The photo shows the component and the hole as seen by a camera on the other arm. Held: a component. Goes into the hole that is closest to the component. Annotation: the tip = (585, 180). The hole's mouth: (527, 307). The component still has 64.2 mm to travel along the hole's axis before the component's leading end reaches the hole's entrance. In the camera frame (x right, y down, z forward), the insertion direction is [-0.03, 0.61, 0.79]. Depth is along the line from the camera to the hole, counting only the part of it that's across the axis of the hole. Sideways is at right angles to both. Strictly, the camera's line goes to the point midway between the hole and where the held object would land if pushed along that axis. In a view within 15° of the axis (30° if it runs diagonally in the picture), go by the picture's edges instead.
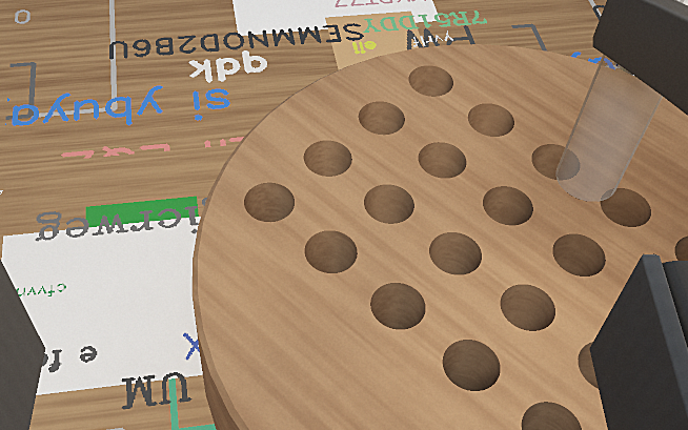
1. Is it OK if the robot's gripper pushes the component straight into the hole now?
Yes. It's lined up and straight, so slide it straight in.

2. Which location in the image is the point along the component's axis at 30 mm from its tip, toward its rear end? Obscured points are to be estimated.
(622, 99)

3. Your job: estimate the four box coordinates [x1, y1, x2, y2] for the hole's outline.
[500, 284, 555, 330]

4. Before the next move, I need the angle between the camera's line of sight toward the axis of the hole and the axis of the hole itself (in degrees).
36°

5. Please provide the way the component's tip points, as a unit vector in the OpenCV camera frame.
[-0.03, 0.61, 0.79]

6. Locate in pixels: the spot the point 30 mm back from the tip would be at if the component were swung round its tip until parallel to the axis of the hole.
(622, 99)

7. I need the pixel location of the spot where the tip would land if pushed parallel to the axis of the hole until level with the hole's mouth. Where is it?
(527, 307)
